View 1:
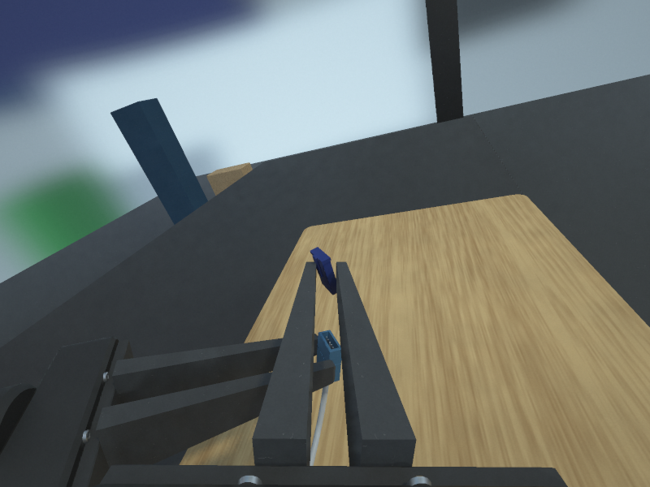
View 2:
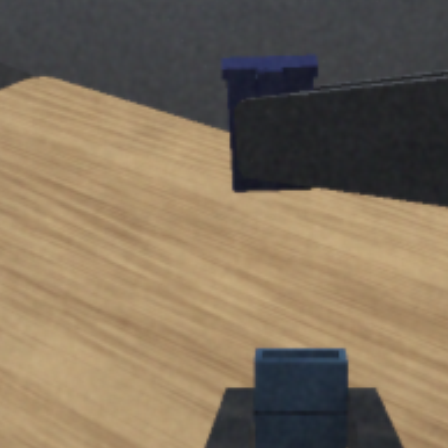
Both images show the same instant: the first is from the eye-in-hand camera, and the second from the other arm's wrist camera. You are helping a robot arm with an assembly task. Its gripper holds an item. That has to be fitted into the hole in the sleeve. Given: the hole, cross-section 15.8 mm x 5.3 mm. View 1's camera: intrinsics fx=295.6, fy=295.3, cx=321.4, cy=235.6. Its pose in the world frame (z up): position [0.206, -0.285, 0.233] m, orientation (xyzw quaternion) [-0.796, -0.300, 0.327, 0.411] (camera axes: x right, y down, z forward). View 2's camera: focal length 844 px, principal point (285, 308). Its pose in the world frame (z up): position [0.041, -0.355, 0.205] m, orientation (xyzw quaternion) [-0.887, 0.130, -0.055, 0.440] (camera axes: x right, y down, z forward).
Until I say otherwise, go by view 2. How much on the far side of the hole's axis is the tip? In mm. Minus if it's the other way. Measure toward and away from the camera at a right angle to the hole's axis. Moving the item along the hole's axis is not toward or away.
0
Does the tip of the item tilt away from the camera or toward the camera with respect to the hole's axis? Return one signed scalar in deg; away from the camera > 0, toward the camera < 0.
+20
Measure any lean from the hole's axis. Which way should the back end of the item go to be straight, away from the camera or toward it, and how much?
Away from the camera, 20 degrees.
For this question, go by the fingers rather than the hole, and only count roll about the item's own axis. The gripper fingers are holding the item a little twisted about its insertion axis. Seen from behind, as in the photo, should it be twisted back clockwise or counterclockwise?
Clockwise
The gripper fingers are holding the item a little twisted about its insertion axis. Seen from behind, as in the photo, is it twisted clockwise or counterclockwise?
Counterclockwise
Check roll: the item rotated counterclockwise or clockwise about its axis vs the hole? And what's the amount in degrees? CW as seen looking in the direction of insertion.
Counterclockwise, 3°
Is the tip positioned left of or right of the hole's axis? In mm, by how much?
Left, 6 mm
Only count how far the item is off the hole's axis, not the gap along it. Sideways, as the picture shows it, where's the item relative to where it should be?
Too far left
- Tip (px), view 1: (330, 287)
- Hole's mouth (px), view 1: (330, 340)
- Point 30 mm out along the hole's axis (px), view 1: (333, 299)
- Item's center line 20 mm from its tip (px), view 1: (321, 260)
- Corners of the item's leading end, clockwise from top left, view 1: (321, 283), (328, 280), (340, 291), (332, 295)
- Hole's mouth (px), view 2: (300, 354)
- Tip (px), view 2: (272, 185)
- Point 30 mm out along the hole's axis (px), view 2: (301, 210)
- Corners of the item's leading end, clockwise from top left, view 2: (232, 180), (311, 178), (313, 190), (232, 193)
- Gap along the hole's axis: 35 mm
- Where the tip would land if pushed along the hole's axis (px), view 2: (273, 353)
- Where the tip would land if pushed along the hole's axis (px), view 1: (327, 334)
